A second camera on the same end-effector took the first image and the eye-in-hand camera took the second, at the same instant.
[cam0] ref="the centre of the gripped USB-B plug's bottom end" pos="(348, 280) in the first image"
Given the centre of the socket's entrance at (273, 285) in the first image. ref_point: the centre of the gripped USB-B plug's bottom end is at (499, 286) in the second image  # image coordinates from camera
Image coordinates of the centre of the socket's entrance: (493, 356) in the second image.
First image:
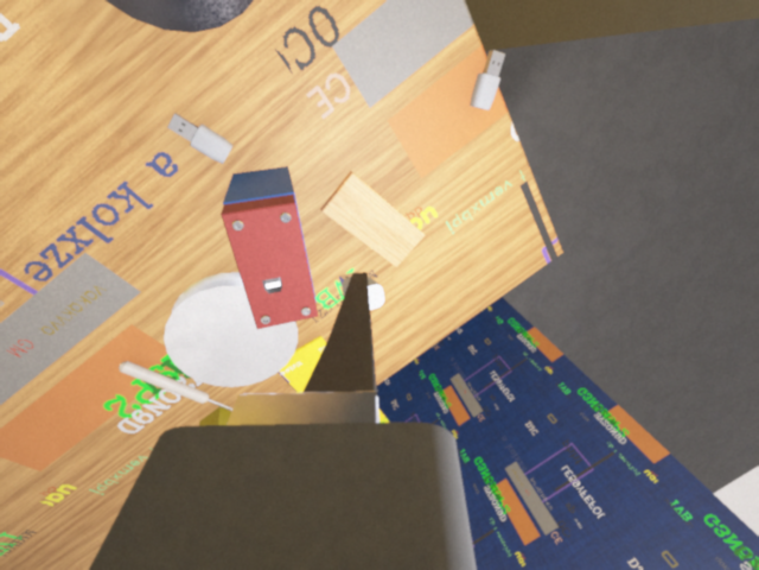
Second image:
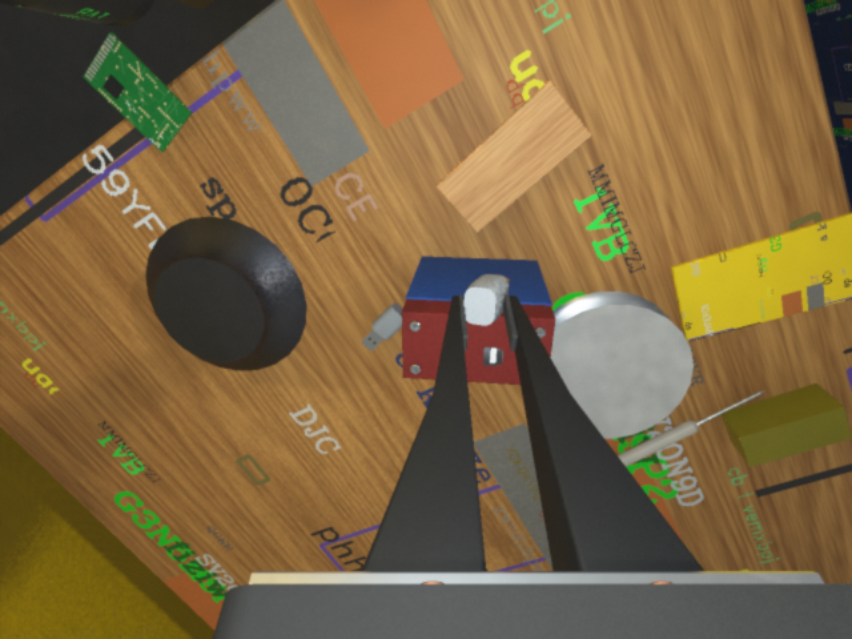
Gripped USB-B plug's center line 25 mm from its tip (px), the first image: (366, 294)
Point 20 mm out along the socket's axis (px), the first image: (273, 308)
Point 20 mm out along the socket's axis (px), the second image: (494, 383)
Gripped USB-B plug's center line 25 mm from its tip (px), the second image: (483, 302)
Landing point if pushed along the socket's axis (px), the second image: (498, 276)
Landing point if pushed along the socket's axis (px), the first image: (344, 271)

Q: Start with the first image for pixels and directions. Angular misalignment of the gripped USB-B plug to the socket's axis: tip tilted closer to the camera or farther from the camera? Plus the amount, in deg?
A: Farther, 14 degrees

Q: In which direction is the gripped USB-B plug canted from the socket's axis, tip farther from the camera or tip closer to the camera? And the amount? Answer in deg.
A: Farther, 14 degrees

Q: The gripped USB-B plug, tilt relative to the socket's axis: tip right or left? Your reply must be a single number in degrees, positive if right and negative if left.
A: -8

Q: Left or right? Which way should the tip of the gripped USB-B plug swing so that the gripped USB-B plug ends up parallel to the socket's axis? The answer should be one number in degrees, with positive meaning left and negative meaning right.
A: -8

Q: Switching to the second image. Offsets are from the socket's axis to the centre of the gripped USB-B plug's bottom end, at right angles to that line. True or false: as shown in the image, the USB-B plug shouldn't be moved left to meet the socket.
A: False
